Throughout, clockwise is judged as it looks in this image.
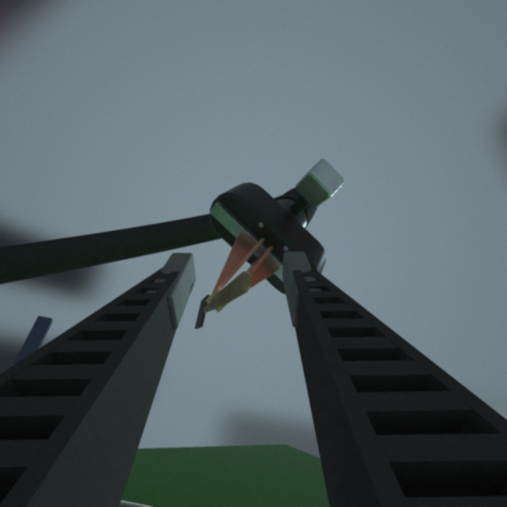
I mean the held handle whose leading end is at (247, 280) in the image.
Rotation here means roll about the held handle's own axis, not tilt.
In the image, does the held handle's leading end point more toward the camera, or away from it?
Toward

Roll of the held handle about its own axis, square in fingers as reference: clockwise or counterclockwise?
Counterclockwise
